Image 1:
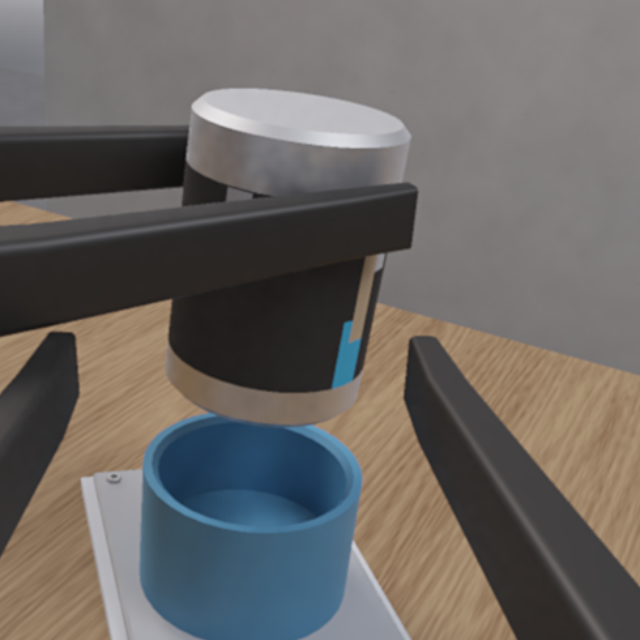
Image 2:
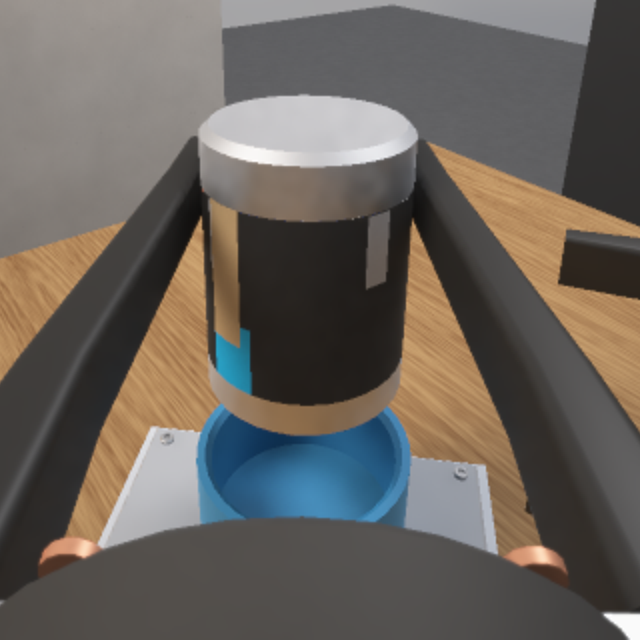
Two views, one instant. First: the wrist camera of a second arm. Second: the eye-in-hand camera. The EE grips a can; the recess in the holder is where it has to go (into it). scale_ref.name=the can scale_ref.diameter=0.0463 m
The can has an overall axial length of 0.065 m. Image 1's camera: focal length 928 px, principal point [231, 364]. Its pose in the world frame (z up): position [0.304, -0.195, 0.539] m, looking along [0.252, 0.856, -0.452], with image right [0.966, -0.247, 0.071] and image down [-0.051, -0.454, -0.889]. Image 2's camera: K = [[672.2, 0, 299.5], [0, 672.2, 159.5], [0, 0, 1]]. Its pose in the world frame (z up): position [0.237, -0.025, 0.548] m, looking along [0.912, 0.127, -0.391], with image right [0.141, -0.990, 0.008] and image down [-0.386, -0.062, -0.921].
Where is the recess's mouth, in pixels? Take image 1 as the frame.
[252, 465]
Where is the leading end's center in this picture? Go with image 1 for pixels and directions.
[260, 382]
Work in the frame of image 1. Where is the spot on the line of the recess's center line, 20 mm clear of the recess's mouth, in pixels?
[259, 395]
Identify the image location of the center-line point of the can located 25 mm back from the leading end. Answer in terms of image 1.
[275, 285]
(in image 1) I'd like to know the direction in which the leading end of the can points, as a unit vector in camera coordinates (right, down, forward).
[-0.12, 0.89, 0.43]
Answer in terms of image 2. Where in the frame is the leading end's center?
[304, 373]
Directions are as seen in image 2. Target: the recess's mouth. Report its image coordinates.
[303, 445]
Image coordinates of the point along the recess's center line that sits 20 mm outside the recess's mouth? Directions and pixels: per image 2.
[304, 384]
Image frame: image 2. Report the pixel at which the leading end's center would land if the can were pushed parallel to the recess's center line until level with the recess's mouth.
[303, 445]
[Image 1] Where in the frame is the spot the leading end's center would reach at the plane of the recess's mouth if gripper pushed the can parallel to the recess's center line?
[252, 465]
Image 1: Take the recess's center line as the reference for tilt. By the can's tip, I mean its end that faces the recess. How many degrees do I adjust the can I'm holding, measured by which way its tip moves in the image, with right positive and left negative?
3°
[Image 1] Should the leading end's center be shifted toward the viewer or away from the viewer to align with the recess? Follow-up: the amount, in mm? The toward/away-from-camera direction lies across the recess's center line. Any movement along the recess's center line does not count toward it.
0.1 mm away
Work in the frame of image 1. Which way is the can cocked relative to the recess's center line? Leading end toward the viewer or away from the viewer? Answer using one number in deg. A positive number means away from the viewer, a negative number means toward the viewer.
-1
